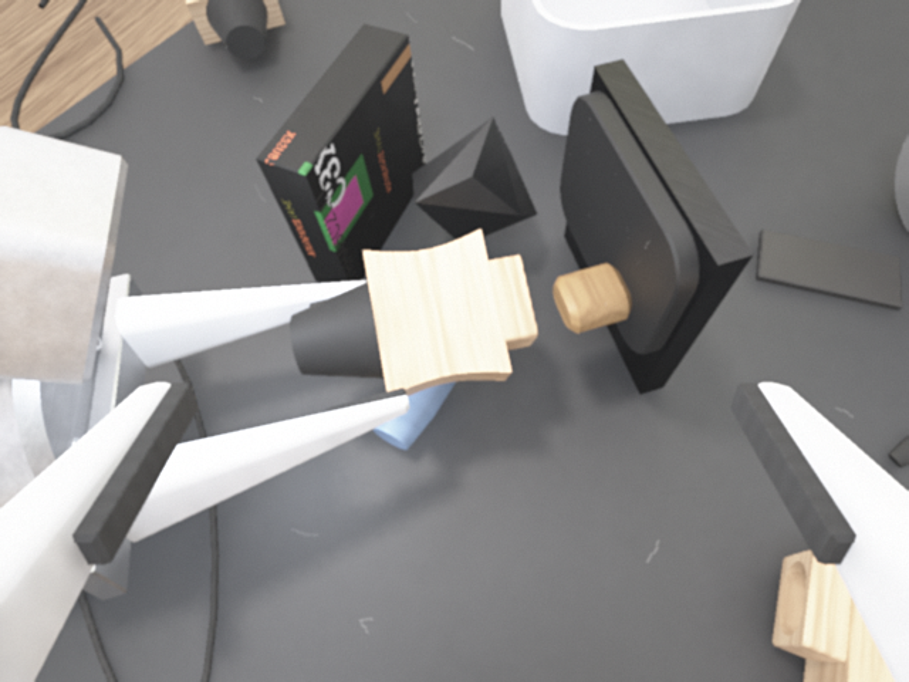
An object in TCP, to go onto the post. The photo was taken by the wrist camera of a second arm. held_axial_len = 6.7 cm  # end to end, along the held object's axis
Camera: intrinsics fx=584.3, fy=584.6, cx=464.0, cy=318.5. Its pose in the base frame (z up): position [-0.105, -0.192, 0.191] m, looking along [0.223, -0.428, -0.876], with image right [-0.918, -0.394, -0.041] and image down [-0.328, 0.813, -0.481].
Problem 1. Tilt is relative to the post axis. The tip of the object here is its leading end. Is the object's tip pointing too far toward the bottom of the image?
Yes

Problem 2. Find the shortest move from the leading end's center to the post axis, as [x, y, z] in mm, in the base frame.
[-2.9, 3.5, -0.5]

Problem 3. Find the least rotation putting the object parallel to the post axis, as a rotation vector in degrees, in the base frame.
[0, 0, 6]

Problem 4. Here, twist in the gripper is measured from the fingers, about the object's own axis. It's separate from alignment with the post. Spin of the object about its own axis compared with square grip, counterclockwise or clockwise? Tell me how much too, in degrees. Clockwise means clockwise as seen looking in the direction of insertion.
Clockwise, 29°

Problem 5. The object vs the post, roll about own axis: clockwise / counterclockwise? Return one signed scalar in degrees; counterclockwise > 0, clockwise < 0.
-17

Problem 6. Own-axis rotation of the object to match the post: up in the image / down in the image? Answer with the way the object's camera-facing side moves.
Up

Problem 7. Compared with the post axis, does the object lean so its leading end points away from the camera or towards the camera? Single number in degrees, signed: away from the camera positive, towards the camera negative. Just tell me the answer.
-2

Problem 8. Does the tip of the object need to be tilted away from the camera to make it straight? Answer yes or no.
yes

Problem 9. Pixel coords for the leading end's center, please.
(525,301)

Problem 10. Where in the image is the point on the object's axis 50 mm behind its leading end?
(357,333)

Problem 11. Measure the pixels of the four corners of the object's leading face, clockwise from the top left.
(520,253), (538,335), (529,346), (513,272)

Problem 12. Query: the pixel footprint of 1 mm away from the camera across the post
0.9

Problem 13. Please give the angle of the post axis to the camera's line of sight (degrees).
75°

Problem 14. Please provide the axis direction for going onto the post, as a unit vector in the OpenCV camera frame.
[0.96, -0.27, 0.10]

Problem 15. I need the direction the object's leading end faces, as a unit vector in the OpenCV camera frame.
[0.98, -0.19, 0.06]

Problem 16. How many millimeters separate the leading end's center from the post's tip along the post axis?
9.8 mm

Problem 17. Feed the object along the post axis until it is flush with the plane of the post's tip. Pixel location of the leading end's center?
(556,293)

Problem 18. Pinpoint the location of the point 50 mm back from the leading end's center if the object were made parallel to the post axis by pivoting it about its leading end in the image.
(360,348)
